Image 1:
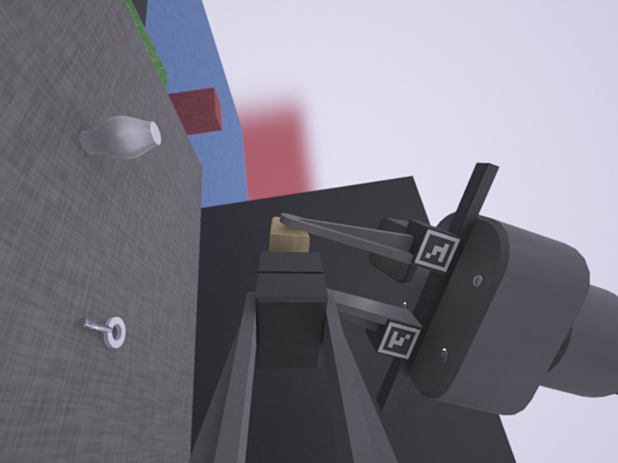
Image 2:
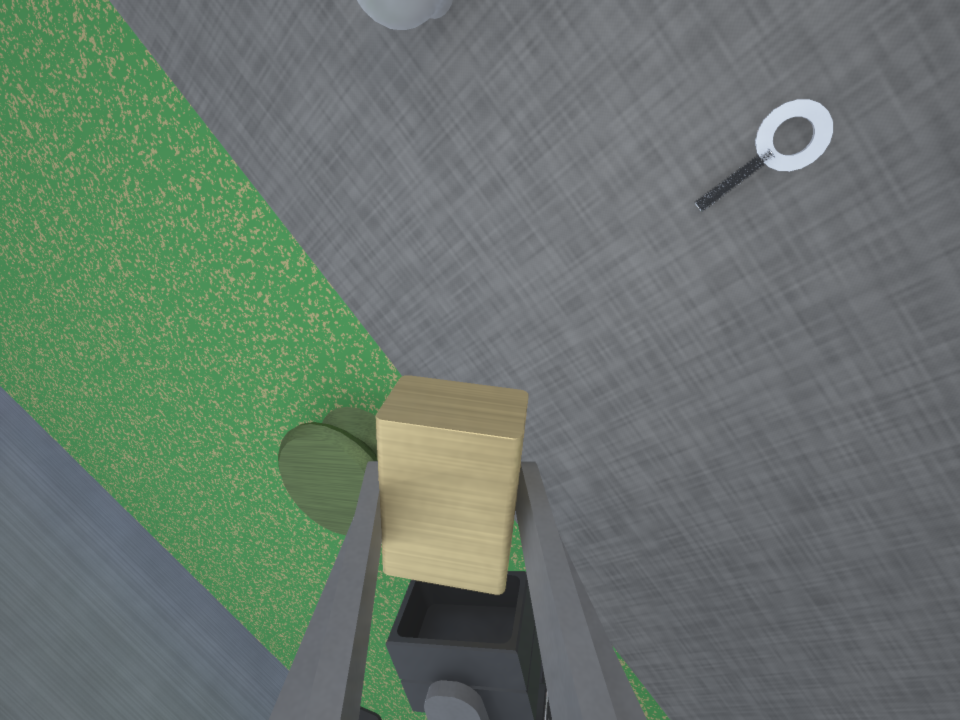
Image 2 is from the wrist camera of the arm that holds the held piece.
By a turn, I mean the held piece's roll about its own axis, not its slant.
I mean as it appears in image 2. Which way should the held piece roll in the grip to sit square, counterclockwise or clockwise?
counterclockwise
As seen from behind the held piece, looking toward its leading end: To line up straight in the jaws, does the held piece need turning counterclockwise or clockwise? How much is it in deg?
13° counterclockwise
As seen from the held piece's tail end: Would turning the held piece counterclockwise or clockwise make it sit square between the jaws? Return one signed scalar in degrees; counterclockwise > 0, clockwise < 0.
13
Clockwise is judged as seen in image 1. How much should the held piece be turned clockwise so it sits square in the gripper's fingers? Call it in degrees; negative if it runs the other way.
13
